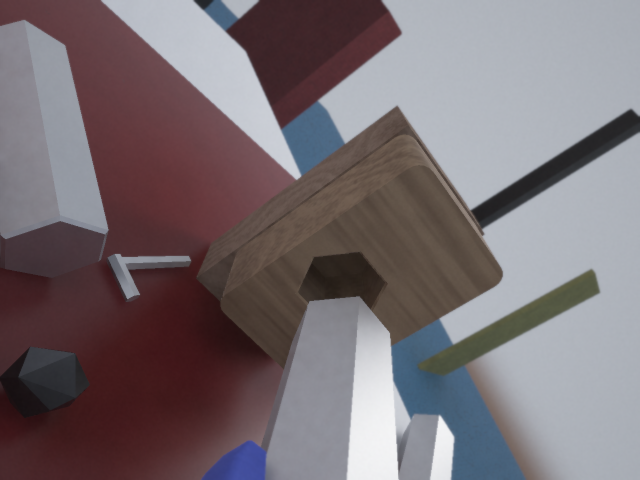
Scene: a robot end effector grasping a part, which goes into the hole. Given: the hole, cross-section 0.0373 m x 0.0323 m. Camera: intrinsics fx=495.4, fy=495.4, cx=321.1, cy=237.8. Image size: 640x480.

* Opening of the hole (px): (341, 288)
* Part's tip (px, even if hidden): (340, 335)
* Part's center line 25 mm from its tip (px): (335, 375)
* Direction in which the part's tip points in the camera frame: [0.10, -0.33, 0.94]
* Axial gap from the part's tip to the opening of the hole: 31.1 mm
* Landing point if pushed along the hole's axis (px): (338, 288)
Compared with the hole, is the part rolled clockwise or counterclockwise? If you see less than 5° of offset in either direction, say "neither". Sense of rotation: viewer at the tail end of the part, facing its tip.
neither
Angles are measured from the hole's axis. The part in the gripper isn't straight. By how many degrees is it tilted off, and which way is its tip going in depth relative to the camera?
9°, tip away from the camera
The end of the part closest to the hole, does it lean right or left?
It leans right.
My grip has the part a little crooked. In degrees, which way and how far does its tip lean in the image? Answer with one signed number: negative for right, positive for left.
-5°
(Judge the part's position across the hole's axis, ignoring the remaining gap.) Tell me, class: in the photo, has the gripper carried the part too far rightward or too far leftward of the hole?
It has carried it too far leftward.
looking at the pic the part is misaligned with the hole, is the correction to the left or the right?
to the right
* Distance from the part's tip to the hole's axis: 1.0 mm
